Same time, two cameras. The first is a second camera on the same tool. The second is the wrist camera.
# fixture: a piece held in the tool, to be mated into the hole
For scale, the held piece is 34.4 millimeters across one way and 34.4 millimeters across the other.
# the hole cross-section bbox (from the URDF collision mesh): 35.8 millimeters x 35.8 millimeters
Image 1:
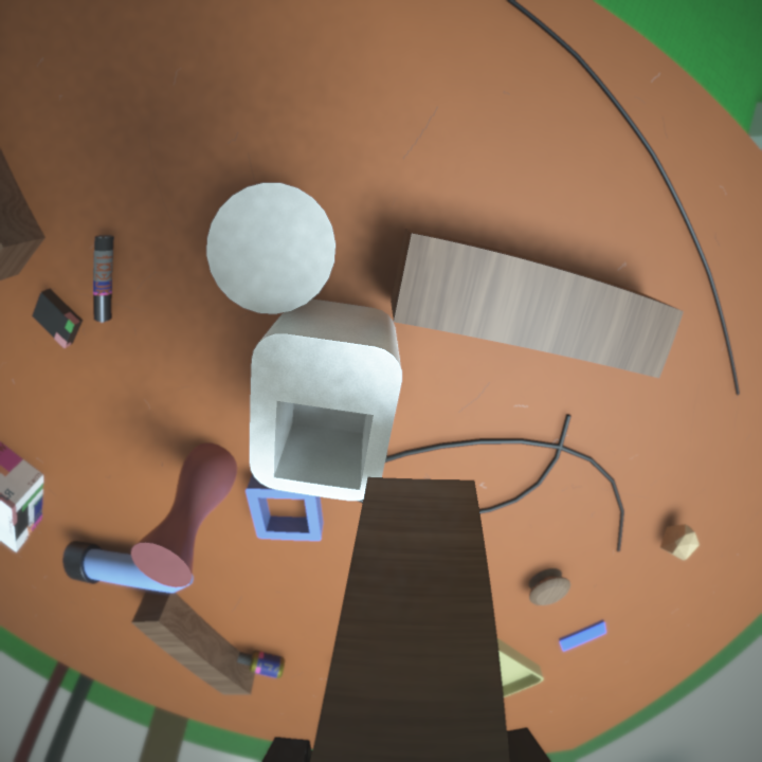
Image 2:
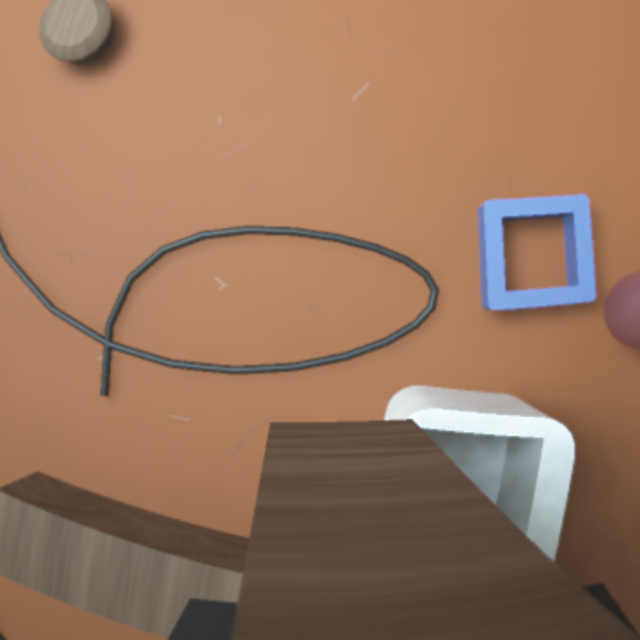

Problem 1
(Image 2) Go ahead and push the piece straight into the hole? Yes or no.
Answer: No. Tilt the piece's rear end 5.3° left and 2.3° towards the camera, pivoting on its tip. Roll it 10.1° clockwise, as seen from its rear end. Move the piece 0.0326 m right and 0.0187 m away from the camera. Then guide it straight in.

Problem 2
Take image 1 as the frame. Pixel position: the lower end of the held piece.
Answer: [419, 518]

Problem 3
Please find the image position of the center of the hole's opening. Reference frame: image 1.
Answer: [320, 448]

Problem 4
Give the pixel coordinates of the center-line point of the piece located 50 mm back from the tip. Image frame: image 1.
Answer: [414, 644]

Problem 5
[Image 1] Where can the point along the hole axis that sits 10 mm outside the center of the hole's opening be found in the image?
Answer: [317, 463]

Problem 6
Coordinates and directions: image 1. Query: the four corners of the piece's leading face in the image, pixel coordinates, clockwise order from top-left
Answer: [367, 476], [474, 479], [463, 553], [370, 550]

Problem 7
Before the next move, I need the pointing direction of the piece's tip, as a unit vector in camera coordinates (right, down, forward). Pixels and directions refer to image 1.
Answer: [0.09, -0.39, 0.92]

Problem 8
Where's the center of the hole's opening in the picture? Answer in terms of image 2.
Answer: [473, 490]

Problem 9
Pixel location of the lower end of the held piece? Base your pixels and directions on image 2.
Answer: [343, 486]

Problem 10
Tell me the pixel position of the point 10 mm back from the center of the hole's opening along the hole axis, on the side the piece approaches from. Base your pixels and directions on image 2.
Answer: [479, 500]

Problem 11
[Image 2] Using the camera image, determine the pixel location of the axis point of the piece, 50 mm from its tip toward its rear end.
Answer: [363, 562]

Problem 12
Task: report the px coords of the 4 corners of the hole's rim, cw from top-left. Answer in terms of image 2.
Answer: [421, 427], [544, 437], [523, 548], [401, 539]

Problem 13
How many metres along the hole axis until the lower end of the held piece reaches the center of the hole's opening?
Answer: 0.0278 m

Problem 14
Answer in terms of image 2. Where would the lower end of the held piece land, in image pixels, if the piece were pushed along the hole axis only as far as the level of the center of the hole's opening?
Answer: [346, 460]

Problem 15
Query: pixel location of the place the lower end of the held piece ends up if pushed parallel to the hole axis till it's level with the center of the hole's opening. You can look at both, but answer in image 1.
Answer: [413, 470]
